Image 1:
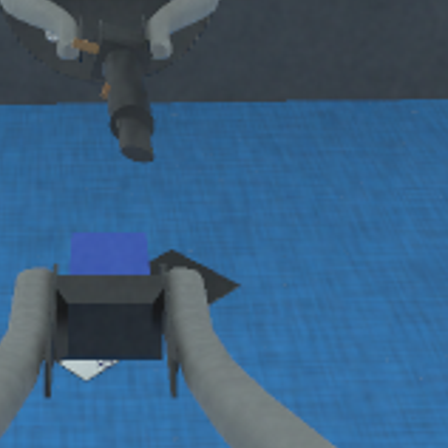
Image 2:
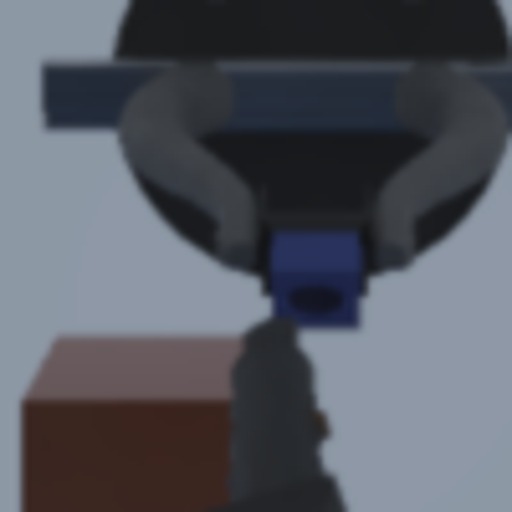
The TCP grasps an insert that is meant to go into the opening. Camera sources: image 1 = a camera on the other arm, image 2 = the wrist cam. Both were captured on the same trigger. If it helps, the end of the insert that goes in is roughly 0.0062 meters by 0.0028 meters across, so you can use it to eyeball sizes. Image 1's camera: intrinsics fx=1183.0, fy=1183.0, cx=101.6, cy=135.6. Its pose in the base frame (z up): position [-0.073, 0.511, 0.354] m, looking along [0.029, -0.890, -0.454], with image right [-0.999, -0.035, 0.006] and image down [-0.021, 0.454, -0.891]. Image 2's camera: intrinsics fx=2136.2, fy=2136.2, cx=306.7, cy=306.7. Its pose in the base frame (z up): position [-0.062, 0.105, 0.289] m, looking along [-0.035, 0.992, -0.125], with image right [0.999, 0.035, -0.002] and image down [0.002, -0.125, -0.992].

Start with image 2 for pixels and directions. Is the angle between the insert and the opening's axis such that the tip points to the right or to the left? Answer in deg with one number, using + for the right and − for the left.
-2

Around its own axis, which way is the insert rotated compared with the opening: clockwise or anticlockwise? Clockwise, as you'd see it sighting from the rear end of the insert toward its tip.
Anticlockwise

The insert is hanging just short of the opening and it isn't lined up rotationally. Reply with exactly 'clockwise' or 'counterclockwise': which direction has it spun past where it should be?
counterclockwise

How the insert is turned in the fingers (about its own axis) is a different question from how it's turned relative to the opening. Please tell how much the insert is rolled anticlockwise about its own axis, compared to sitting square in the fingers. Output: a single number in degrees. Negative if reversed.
+17

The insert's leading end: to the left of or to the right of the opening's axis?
Left

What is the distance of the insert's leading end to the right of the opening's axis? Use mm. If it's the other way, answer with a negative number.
-5

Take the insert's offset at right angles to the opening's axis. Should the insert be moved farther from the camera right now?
Yes

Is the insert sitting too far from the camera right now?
No

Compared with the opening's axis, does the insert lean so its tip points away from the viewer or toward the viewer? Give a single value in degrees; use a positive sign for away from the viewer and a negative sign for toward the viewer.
+1

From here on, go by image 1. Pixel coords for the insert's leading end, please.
(137, 154)

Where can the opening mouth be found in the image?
(108, 256)

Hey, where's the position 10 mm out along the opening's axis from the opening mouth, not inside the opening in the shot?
(108, 231)

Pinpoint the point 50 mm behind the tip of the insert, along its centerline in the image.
(123, 77)

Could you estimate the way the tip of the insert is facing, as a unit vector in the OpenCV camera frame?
[0.03, 0.31, -0.95]

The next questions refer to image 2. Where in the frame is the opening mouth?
(316, 301)

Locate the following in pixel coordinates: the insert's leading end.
(270, 329)

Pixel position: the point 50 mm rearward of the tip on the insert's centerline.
(278, 498)

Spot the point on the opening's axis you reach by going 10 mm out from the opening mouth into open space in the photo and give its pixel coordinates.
(316, 326)

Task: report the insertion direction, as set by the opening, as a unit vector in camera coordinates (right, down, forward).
[0.00, -0.30, 0.96]

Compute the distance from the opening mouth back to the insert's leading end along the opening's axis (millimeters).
30 mm

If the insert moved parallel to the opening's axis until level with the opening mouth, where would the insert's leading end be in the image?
(274, 252)

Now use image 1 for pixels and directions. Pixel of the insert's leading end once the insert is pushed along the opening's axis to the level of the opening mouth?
(143, 217)

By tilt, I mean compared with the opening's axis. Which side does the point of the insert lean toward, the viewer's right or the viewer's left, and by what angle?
The viewer's right, 2°

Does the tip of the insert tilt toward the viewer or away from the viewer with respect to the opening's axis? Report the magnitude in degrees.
Away, 1 degree
